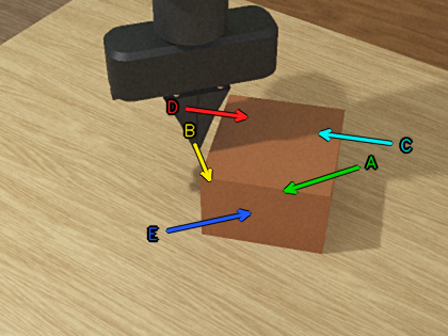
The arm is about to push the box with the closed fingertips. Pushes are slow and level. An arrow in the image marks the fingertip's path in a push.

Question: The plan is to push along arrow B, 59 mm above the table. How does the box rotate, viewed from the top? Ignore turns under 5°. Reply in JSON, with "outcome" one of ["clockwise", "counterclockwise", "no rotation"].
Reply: {"outcome": "counterclockwise"}
